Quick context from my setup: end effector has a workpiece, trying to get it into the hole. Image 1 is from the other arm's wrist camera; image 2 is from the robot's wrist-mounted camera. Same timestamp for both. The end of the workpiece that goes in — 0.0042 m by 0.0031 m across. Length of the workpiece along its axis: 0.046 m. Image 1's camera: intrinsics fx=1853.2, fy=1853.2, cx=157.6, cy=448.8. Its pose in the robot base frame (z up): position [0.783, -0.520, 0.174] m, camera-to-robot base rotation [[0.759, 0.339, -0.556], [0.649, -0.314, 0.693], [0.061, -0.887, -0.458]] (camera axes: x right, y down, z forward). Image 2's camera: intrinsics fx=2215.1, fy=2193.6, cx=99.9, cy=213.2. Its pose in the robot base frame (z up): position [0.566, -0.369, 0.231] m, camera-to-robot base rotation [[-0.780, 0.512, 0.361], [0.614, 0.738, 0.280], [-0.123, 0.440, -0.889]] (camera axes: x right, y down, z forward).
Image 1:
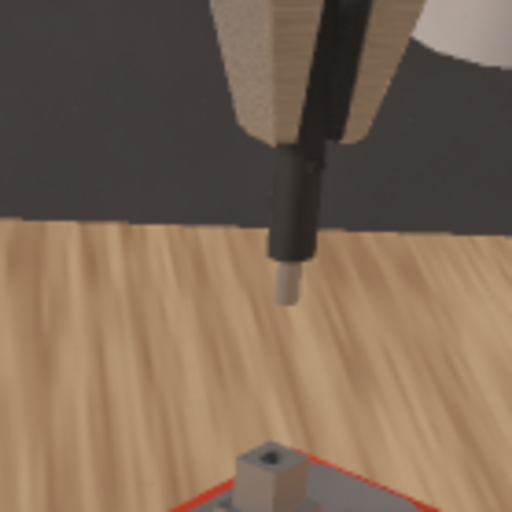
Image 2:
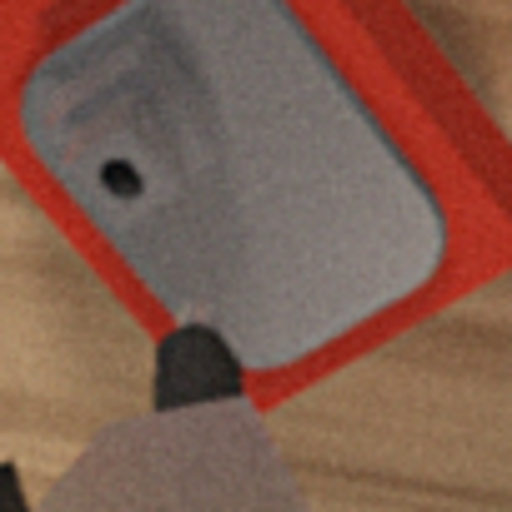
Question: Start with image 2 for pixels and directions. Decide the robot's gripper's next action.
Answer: Swing the workpiece's rear end 4° left, pivoting on its leading end. Twist it 4° counterclockwise, as seen from its rear end. Move the workpiece 9.6 mm left and 0.8 mm closer to the camera. Then push it straight in.
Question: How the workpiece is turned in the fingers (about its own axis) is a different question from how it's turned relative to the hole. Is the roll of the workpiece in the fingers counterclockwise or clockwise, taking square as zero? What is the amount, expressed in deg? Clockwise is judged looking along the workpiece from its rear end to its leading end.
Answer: Can't tell exactly from this view: somewhere between 2° counterclockwise and 32° counterclockwise. A closer look or another angle would help.
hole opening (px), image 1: (273, 457)
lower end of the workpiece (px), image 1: (286, 302)
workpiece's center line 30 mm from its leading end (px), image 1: (304, 108)
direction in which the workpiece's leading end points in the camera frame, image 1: [-0.06, 0.92, 0.39]
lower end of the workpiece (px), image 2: (199, 318)
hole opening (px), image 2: (121, 180)
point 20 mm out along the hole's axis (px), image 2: (95, 278)
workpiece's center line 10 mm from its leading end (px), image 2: (199, 379)
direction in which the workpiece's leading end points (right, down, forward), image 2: [0.05, -0.46, 0.89]
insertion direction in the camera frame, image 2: [0.12, -0.44, 0.89]
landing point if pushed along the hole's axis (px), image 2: (219, 208)
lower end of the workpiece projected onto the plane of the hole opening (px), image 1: (273, 429)
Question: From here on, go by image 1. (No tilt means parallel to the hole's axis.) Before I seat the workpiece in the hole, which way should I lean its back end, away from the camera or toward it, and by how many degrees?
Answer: Toward the camera, by 4 degrees.
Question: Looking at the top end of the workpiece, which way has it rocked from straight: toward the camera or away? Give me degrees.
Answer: Away from the camera, 4°
